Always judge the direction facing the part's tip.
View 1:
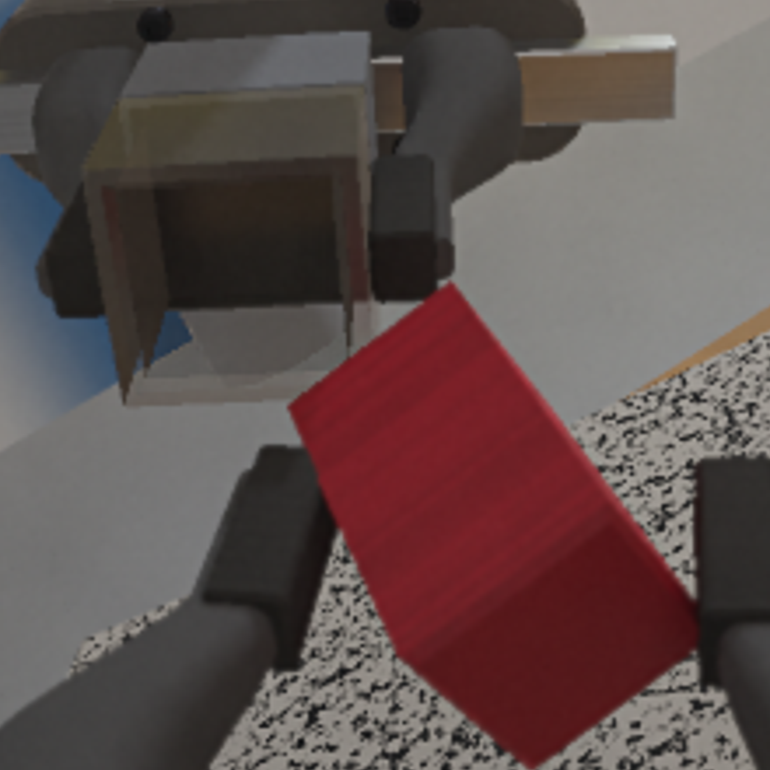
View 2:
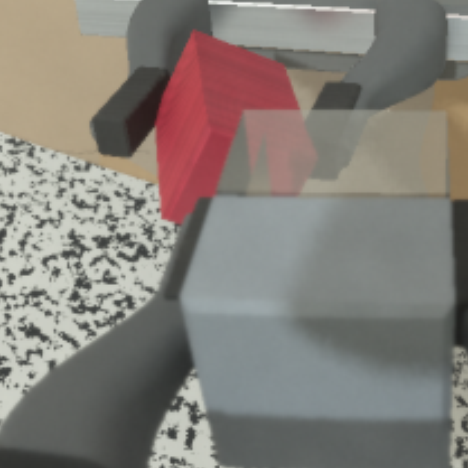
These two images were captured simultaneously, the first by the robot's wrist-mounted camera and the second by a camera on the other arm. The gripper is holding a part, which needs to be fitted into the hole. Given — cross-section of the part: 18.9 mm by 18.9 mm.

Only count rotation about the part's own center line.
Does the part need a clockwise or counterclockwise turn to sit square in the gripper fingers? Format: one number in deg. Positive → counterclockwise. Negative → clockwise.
30
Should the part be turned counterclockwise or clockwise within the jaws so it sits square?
Counterclockwise
